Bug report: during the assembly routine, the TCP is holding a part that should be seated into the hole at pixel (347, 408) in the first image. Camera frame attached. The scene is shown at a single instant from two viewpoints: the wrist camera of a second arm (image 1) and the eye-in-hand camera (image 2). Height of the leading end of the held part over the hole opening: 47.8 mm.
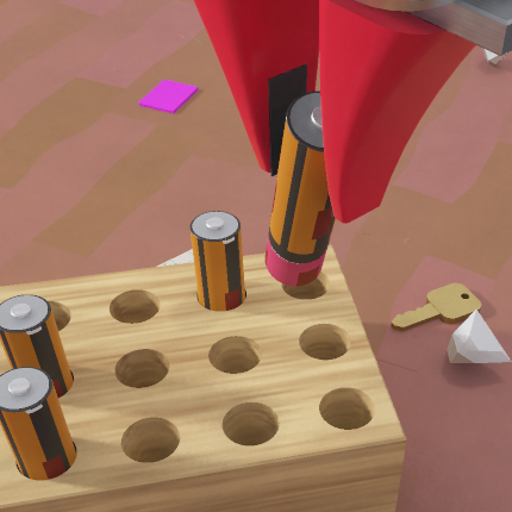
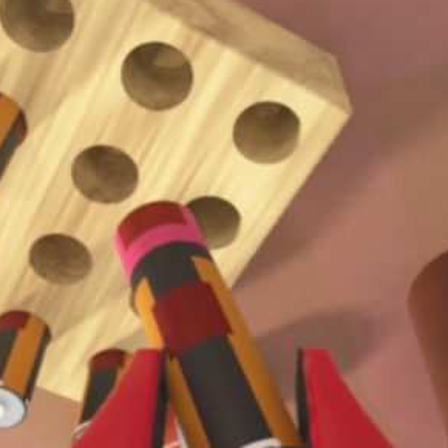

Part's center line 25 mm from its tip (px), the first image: (303, 215)
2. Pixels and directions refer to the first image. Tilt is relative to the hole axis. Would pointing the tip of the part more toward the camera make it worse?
No
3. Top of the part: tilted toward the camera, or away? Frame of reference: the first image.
Toward
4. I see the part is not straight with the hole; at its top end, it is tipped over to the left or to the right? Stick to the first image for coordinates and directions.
It is tipped to the right.
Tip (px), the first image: (293, 261)
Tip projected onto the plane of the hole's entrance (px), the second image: (169, 136)
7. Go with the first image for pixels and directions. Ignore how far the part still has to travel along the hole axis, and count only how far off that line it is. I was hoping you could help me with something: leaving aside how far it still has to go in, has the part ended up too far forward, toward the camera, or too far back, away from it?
back
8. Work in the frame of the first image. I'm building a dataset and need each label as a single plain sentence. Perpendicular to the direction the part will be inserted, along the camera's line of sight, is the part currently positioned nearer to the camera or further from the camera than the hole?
It is positioned further from the camera.
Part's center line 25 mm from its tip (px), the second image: (187, 310)
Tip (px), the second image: (154, 232)
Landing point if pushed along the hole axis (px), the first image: (294, 367)
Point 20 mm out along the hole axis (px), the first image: (349, 367)
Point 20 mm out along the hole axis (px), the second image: (270, 168)
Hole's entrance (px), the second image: (267, 133)
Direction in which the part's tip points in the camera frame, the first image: [-0.14, 0.35, 0.93]
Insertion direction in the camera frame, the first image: [-0.02, 0.65, 0.76]
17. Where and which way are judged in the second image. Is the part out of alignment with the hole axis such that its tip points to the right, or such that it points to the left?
Left
